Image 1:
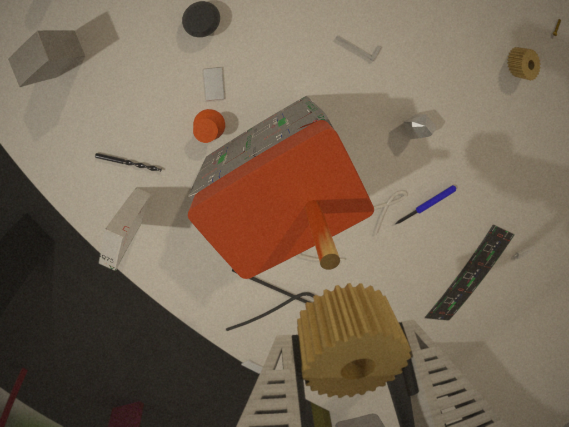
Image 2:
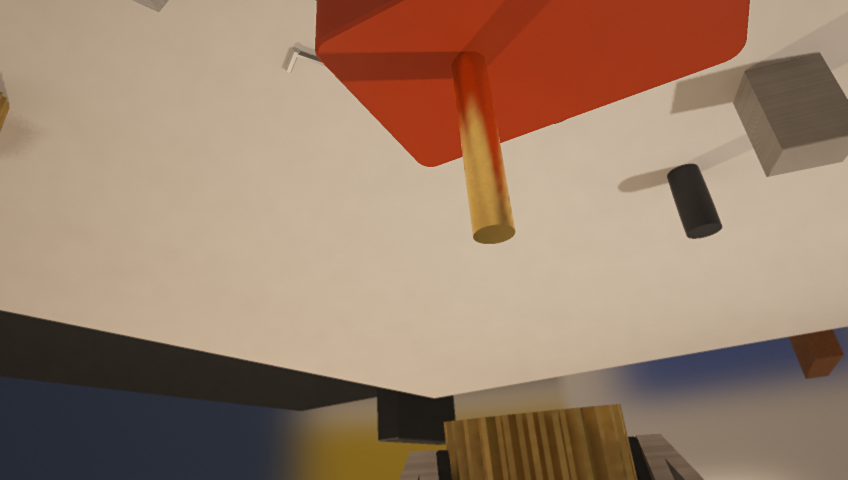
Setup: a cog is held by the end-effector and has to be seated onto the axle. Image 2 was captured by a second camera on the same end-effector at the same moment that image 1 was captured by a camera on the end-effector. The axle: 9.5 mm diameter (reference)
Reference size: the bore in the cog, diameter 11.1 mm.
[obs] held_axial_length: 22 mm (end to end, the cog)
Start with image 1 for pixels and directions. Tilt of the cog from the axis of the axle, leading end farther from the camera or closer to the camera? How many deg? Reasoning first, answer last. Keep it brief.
Leading end at (344, 320)
20 mm back along its center line: (356, 363)
If it were straight, that would be at (357, 366)
The difference has a component of 3.0 px closer to the camera
At about 1.46 px/mm, that's 3.0 / 1.46 = 2.1 mm
Its back end leans asin(2.1 / 20) = 6° that way, so its leading end points farther from the camera
Answer: Farther, 6°
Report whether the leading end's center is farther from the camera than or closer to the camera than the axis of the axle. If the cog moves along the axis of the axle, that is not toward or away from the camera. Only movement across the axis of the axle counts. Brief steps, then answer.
Image 1: leading end at (344, 320), axle at (330, 261)
Image 2: leading end at (529, 413), axle at (494, 234)
Let g be the gap along the axis, d the offset away from image 1's camera, and s the offset to the right in image 1
s ≈ -1.4 mm
In image 1 it looks 21.8 mm out along the axis: 0.66 g + 0.75 d + 0.01 s = 21.8
In image 2 it looks 35.9 mm out along the axis: 0.9 g - 0.44 d + 0.04 s = 35.9
Solving: g = 37.9 mm, d = -4.2 mm
Answer: Closer
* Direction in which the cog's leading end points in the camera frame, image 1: [-0.05, -0.41, 0.91]
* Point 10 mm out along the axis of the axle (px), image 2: (500, 275)
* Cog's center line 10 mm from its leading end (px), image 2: (538, 469)
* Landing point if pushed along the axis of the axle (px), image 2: (502, 241)
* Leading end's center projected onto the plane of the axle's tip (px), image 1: (325, 255)
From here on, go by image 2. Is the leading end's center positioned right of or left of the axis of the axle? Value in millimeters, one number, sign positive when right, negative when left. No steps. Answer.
+1.7
